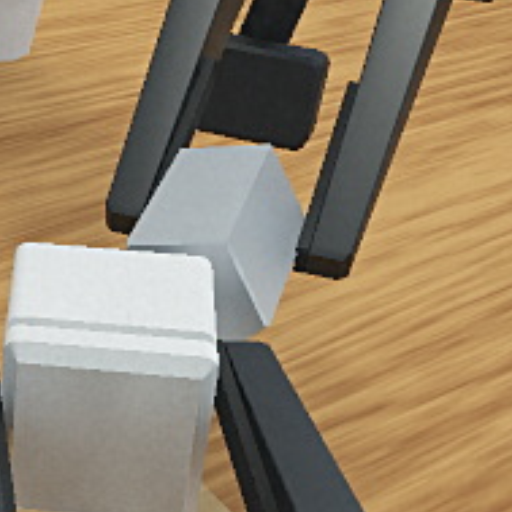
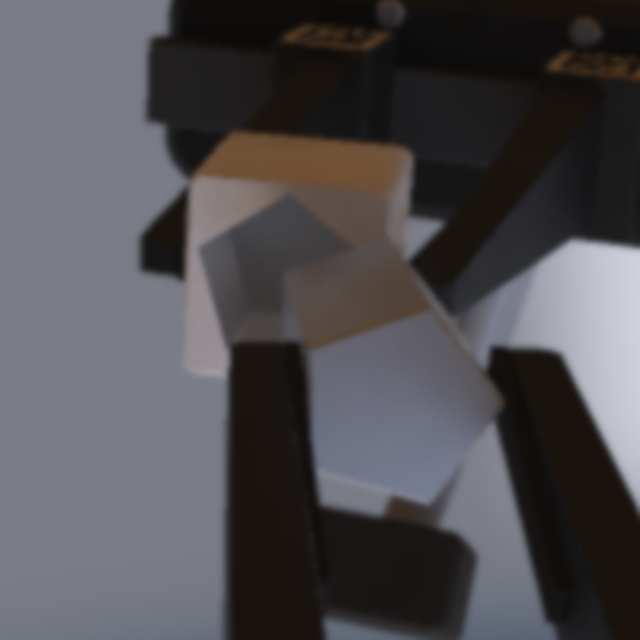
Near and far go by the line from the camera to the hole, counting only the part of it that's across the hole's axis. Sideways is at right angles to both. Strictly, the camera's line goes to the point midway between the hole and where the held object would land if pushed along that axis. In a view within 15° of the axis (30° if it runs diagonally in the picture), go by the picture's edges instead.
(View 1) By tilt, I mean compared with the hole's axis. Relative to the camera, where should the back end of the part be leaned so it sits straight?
Toward the camera
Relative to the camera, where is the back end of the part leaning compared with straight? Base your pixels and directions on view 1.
Away from the camera
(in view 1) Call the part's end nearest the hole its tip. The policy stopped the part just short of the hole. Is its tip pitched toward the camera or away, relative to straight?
Its tip is pitched toward the camera.
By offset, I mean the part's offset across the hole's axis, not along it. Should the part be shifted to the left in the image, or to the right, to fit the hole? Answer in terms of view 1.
It should be shifted to the left.
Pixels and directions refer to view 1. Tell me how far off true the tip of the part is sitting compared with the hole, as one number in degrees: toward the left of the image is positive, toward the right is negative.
13°
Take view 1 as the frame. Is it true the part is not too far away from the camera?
Yes
